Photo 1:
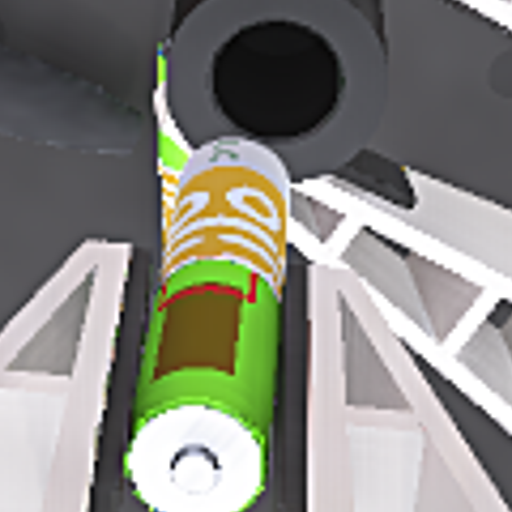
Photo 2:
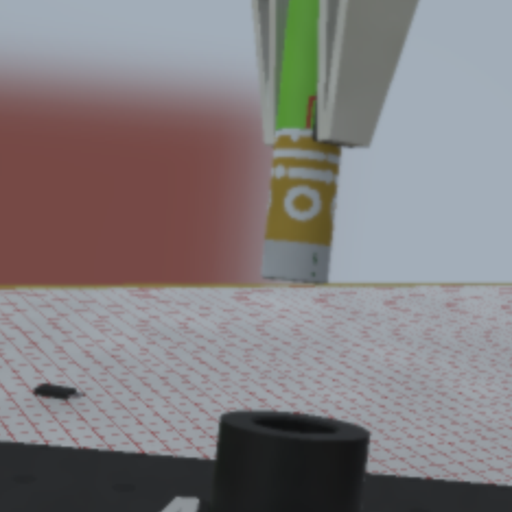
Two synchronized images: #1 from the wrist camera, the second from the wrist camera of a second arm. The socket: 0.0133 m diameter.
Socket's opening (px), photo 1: (276, 83)
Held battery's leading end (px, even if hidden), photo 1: (234, 187)
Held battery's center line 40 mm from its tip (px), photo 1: (200, 433)
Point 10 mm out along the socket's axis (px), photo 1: (274, 124)
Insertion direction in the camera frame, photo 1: [0.02, -0.31, 0.95]
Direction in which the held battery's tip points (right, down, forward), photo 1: [0.05, -0.30, 0.95]
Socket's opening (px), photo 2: (295, 424)
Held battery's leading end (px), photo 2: (294, 281)
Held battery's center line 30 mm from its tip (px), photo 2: (313, 91)
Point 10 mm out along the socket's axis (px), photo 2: (302, 360)
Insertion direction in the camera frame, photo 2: [-0.12, 0.99, 0.03]
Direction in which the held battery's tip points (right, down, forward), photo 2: [-0.10, 0.99, 0.01]
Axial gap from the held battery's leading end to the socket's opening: 22 mm
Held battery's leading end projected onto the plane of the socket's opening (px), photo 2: (278, 420)
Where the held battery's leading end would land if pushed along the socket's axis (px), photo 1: (242, 91)
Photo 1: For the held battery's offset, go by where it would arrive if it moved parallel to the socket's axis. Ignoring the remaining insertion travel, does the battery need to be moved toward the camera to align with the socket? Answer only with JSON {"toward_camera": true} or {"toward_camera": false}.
{"toward_camera": true}
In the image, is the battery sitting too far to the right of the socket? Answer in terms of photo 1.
No
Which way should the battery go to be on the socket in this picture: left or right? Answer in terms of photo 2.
right
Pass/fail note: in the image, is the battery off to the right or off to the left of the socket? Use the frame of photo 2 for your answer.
Off to the left
